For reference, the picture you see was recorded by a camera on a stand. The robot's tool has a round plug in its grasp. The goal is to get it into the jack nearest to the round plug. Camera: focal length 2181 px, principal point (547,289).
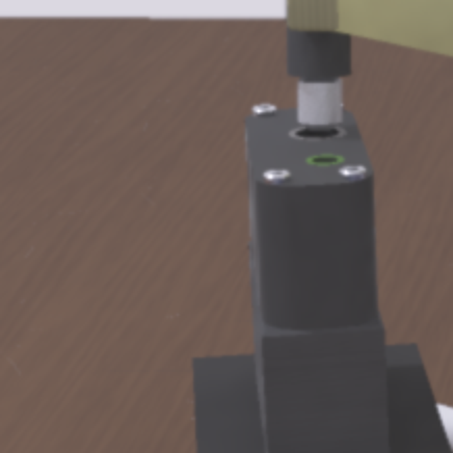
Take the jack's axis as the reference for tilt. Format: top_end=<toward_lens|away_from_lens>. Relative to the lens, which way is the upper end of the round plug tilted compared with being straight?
top_end=away_from_lens

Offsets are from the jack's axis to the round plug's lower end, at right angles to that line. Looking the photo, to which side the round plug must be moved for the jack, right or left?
Left

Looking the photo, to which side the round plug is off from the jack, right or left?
Right
